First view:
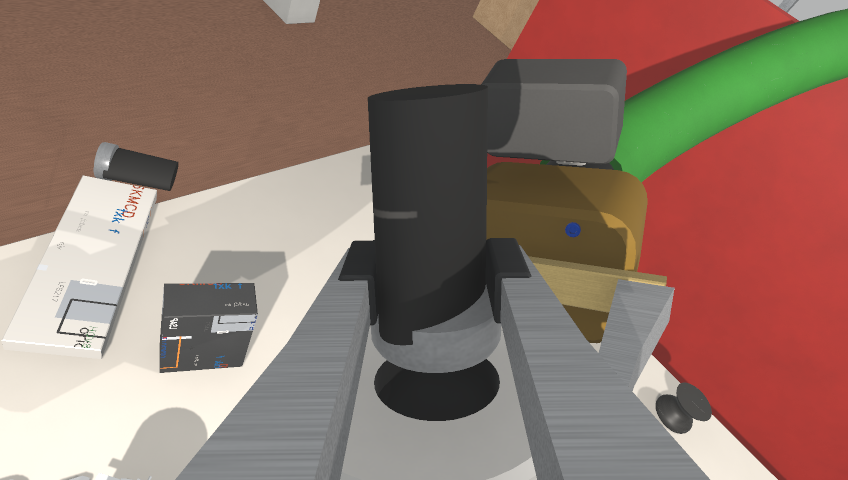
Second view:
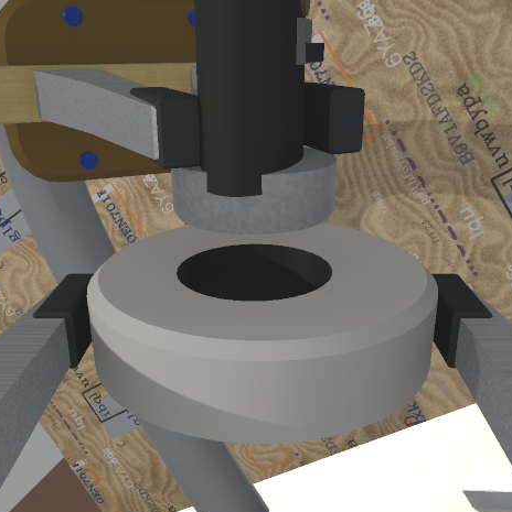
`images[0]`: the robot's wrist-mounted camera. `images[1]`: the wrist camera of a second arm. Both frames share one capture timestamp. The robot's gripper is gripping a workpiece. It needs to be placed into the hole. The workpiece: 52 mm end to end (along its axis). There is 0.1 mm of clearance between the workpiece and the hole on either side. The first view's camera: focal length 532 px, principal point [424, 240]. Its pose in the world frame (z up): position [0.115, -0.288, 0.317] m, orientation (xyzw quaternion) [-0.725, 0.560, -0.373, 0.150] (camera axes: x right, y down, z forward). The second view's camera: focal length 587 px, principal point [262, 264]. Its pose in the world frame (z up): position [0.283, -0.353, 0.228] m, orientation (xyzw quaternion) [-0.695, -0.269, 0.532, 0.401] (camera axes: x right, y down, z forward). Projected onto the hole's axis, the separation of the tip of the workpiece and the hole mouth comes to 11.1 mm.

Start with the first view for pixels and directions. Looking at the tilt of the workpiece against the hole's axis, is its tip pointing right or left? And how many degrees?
0°
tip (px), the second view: [254, 211]
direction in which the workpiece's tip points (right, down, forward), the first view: [0.02, 0.93, 0.36]
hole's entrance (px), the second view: [254, 269]
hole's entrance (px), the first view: [436, 378]

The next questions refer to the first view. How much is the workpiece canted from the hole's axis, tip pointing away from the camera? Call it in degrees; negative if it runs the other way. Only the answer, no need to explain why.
0
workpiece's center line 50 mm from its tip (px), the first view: [431, 104]
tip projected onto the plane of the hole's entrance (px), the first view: [436, 378]
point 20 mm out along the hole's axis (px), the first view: [435, 300]
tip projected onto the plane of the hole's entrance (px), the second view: [254, 269]
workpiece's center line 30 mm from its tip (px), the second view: [252, 29]
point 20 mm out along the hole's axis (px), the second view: [253, 161]
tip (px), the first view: [436, 336]
